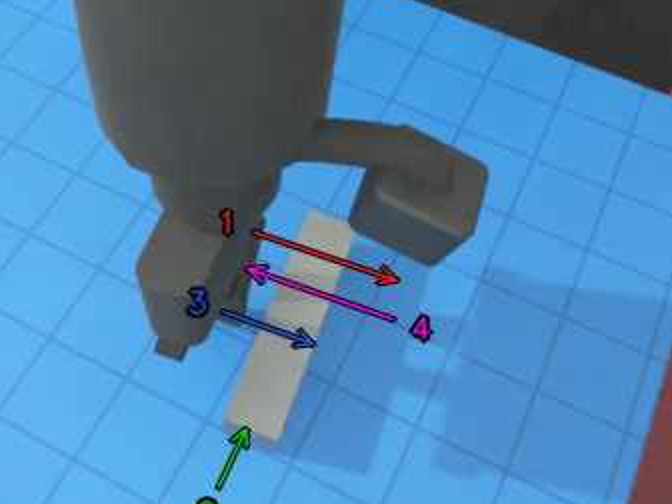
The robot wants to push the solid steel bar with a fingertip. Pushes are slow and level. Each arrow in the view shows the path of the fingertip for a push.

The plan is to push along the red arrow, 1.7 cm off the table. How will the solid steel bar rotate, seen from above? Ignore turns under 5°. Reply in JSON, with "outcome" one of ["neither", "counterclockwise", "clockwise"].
{"outcome": "clockwise"}
